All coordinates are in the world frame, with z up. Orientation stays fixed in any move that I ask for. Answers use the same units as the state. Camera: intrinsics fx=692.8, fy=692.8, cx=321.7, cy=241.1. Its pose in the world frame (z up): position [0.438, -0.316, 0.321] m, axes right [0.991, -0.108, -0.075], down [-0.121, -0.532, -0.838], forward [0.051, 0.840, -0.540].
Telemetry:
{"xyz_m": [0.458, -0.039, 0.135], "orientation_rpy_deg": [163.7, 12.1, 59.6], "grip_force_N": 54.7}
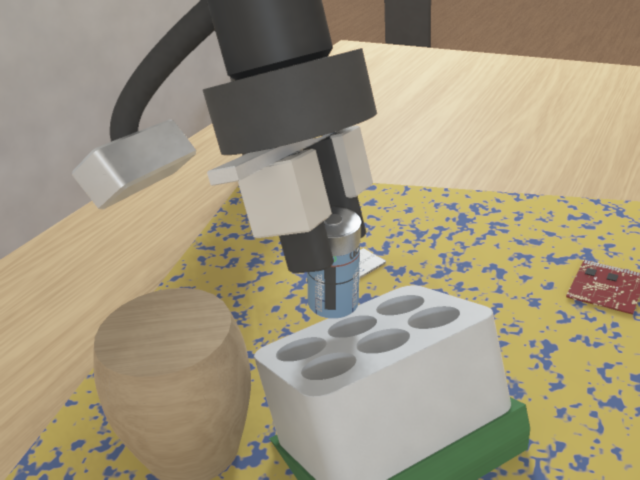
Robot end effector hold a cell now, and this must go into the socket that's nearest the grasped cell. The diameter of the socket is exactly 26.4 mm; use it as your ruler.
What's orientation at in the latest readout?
[163.7, 12.1, 59.6]
